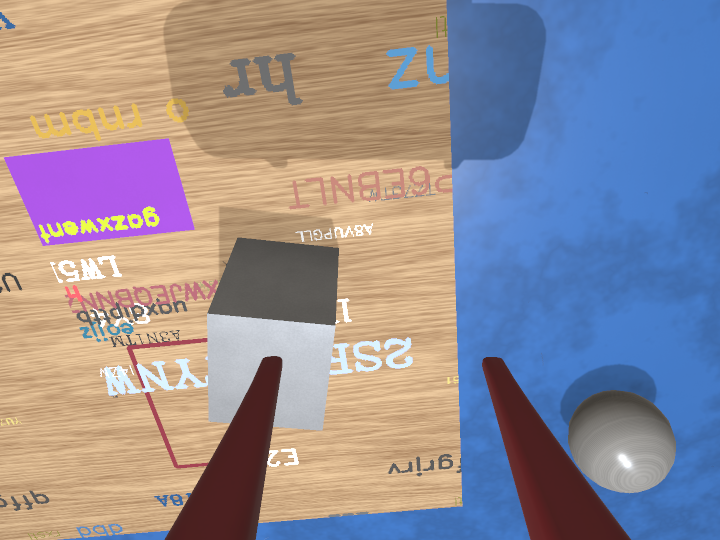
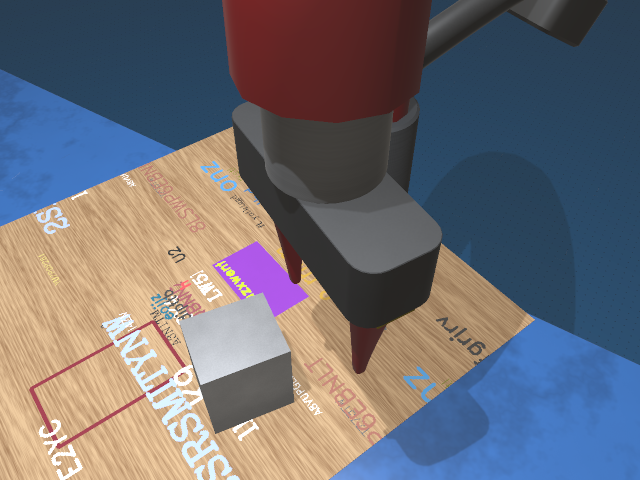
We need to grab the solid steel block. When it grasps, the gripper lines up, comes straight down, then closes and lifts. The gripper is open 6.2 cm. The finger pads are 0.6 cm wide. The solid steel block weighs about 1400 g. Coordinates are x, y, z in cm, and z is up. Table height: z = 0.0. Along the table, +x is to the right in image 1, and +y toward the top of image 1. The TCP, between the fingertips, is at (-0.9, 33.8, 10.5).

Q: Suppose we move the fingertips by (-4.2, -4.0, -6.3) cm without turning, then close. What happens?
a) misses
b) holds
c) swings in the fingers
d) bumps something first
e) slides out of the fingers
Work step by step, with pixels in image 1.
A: Open fingertips: (208, 342) and (349, 342)
Their height above the table: 4.2 cm
Way in: clear.
The fingers overlap it by 2.3 cm from their tips.
Width at the pads: 4.9 cm
Once gripped, the pads press on it about 5° from head-on.
Weight: about 1400 g
Center of mass: (277, 329), 0.1 cm horizontally from the middle of where it's gripped
The pads can hold that.
Answer: b

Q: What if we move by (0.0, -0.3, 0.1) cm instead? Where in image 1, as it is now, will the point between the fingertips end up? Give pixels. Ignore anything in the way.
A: (382, 371)

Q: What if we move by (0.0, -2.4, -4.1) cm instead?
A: (376, 344)

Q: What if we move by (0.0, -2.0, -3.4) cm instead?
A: (377, 346)

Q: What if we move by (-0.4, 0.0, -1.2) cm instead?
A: (368, 339)
